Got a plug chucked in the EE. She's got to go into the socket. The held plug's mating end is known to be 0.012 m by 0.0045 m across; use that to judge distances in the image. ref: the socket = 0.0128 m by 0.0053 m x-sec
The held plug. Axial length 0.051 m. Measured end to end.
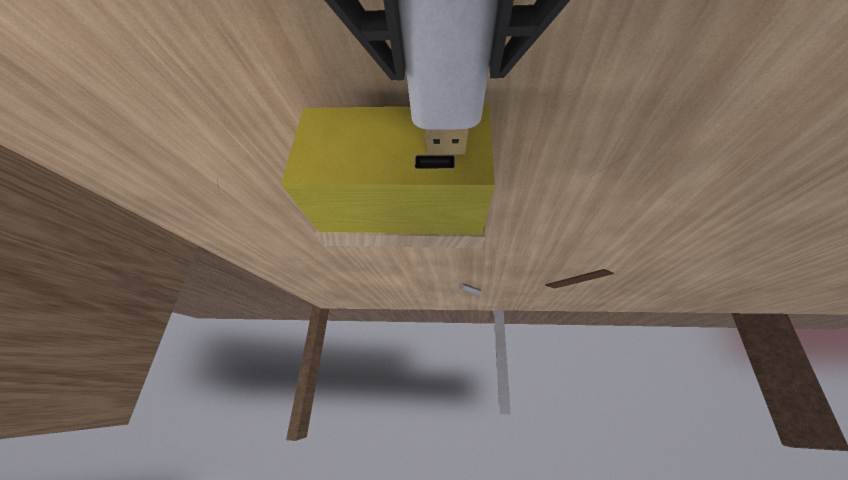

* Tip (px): (445, 149)
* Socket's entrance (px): (434, 161)
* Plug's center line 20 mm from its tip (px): (446, 92)
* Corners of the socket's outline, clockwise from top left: (415, 155), (454, 155), (454, 168), (414, 168)
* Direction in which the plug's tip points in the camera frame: [0.05, 0.43, 0.90]
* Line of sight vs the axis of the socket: 40°
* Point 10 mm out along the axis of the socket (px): (434, 139)
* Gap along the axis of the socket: 7.4 mm
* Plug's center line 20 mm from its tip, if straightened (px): (446, 92)
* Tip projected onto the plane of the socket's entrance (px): (445, 165)
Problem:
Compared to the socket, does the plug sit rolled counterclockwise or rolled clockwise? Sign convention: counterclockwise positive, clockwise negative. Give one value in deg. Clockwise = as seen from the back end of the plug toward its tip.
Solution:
0
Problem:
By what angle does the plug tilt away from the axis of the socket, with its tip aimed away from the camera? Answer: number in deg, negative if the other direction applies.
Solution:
0
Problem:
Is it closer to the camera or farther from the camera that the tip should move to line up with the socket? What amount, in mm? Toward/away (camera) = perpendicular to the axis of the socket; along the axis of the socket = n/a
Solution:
1.5 mm farther
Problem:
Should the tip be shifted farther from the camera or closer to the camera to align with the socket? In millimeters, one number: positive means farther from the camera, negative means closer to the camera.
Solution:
1.5
